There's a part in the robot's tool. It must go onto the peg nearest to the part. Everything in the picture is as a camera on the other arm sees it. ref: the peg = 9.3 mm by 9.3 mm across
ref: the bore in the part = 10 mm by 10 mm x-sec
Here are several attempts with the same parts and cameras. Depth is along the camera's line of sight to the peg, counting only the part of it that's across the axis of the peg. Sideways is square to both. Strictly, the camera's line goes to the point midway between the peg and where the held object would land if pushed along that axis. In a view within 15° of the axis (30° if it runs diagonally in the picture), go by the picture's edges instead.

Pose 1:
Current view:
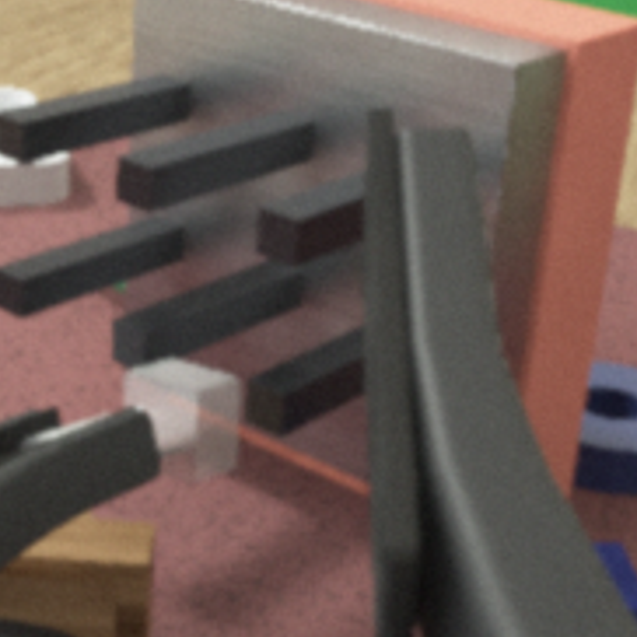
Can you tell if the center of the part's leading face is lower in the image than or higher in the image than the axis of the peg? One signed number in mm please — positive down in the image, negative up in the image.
-4.2
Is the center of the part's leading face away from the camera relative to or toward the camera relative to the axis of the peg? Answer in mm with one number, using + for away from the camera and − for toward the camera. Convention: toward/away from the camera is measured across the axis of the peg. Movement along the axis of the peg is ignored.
-3.3
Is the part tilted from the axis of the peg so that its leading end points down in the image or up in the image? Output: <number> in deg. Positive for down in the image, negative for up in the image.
5

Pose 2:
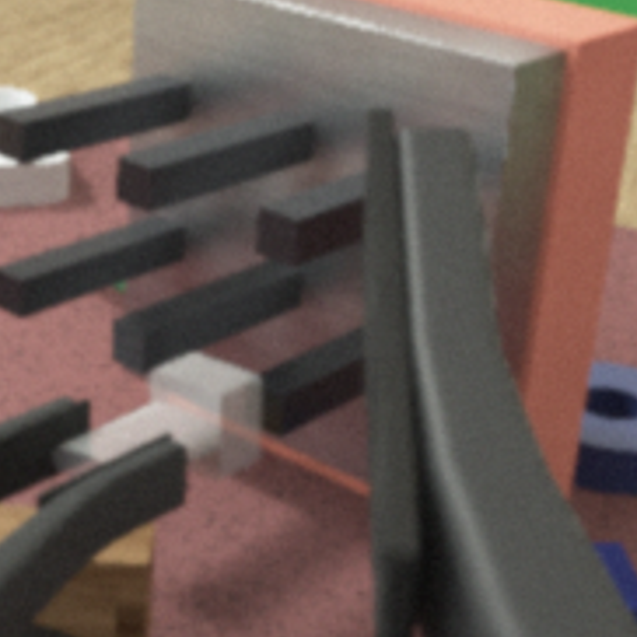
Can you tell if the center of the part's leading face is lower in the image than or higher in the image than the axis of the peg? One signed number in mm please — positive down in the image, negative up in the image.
-3.6
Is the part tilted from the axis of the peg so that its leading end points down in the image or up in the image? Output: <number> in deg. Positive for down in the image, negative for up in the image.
0
